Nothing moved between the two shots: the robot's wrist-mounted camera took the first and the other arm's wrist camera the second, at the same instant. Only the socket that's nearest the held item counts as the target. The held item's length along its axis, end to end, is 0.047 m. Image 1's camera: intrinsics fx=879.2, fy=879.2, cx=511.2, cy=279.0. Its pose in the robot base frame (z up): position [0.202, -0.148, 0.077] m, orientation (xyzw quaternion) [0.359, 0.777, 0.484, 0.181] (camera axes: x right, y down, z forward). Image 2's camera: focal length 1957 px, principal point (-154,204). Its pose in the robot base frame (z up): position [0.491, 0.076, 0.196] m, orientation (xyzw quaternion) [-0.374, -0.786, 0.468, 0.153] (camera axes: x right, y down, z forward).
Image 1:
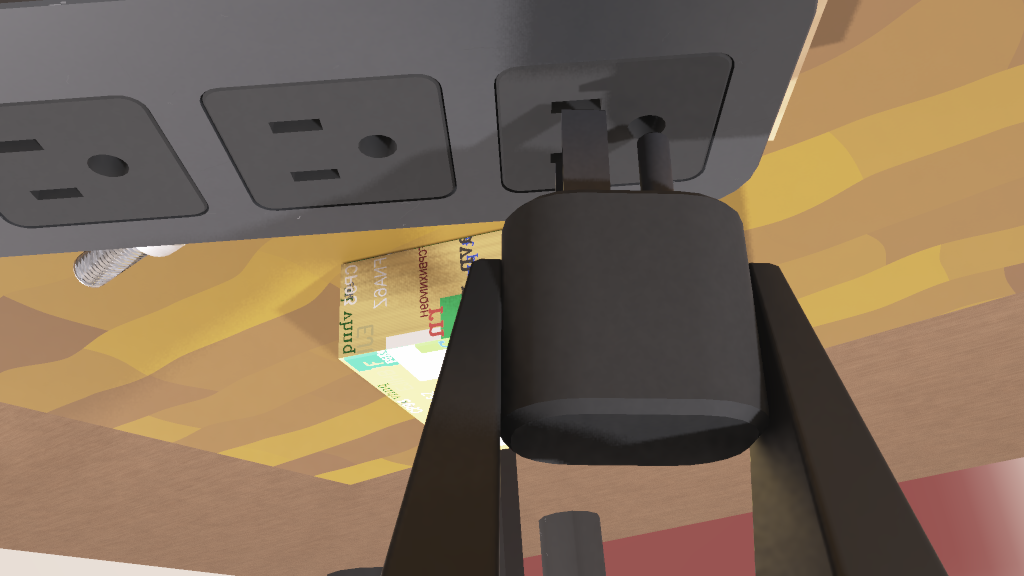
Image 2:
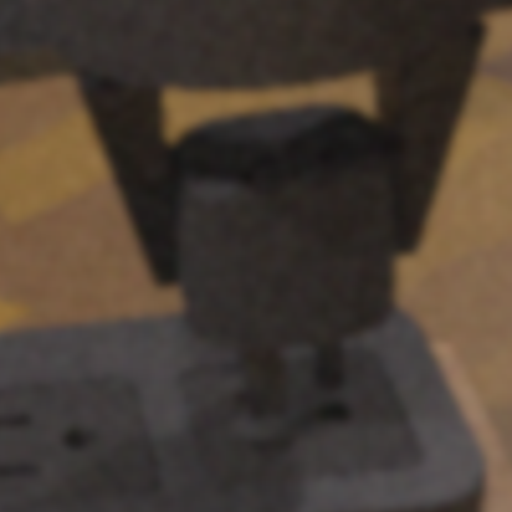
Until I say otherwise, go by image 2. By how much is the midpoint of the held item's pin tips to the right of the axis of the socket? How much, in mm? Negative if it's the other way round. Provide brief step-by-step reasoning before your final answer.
Tip at (294,388), socket at (297,415)
Gap along the axis ≈ 3.6 mm
Pushed straight in, it lands at (294,406)
Its miss has a component of 2.8 px left
Scale that way ≈ 6.29 px/mm
Offset = 2.8 / 6.29 = 0.4 mm
Answer: -0.4
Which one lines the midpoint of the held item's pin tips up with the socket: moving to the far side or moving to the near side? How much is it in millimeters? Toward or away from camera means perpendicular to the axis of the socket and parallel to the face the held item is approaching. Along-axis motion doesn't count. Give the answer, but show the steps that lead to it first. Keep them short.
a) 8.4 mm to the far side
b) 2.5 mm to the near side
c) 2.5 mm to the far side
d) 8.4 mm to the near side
Image 2: tip at (294,388), socket at (297,415)
Image 1: tip at (613,138), socket at (608,130)
Let g be the gap along the axis, d the offset away from image 2's camera, and s the offset to the right in image 2
s ≈ -0.4 mm
In image 2 it looks 4.4 mm out along the axis: 0.79 g + 0.61 d = 4.4
In image 1 it looks 1.4 mm out along the axis: 0.8 g - 0.55 d + 0.22 s = 1.4
Solving: g = 3.6 mm, d = 2.5 mm
Answer: b
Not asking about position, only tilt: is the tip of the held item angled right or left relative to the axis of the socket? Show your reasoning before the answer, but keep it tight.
Tip at (294,388)
30 mm back along its center line: (282,234)
If it were straight, that would be at (296,233)
The difference has a component of 13.5 px left
At about 6.62 px/mm, that's 13.5 / 6.62 = 2.0 mm
Its back end leans asin(2.0 / 30) = 4° that way, so its tip points right
Answer: right
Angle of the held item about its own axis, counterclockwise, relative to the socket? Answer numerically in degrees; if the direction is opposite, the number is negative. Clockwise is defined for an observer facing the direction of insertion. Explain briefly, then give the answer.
Across its tip, its midline runs from (243,394) to (345,381)
Matched to the socket, that would run from (244,396) to (344,380)
So it's rolled about 3° clockwise
Answer: -3
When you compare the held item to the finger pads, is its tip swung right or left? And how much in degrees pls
0°
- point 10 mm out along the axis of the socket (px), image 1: (616,184)
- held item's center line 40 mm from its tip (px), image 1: (629,391)
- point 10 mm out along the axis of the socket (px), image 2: (297,366)
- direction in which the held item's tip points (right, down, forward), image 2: [0.18, 0.84, 0.51]
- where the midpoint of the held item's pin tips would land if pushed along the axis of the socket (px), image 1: (610,119)
